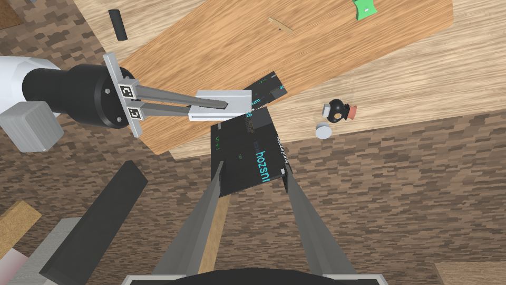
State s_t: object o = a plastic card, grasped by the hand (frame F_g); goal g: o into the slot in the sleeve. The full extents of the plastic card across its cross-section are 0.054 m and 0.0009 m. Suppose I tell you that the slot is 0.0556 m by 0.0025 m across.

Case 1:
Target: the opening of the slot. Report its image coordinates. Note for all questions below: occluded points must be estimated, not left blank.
(220, 117)

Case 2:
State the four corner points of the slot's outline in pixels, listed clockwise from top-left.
(191, 116), (248, 116), (248, 118), (191, 118)

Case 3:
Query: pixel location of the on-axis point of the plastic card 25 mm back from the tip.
(241, 131)

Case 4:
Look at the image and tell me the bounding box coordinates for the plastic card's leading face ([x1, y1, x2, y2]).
[211, 106, 265, 126]

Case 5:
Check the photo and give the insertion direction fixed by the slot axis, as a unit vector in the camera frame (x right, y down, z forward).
[0.00, -0.62, 0.79]

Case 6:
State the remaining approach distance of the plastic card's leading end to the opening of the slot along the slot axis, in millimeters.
14.4 mm

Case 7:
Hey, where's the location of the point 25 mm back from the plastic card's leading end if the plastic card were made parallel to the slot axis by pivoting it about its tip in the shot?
(236, 132)

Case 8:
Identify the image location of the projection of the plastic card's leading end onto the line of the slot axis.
(218, 125)

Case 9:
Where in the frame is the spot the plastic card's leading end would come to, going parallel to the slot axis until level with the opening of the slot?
(239, 108)

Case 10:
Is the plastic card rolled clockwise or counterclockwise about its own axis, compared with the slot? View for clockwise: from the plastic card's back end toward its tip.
Counterclockwise

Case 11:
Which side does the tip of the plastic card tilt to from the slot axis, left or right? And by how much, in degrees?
8 degrees left

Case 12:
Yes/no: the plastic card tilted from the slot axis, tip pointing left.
Yes

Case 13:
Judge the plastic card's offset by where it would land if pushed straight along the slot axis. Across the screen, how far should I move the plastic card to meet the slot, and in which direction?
16.9 mm to the left

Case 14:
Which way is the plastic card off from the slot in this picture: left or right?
right

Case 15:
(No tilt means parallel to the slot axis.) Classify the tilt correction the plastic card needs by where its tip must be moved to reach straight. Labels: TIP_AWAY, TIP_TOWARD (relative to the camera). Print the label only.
TIP_TOWARD

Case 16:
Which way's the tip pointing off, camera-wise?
Away from the camera.

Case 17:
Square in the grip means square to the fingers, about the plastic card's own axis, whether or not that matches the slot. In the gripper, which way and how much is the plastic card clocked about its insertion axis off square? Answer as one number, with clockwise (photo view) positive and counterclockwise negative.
-17°

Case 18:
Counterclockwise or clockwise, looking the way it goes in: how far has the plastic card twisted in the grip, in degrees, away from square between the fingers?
counterclockwise, 17 degrees

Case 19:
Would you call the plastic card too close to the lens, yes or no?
Yes

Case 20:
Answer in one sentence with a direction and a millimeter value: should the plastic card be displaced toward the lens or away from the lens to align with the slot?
It should be displaced 13.2 mm away from the lens.

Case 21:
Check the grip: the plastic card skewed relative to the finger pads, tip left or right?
Left
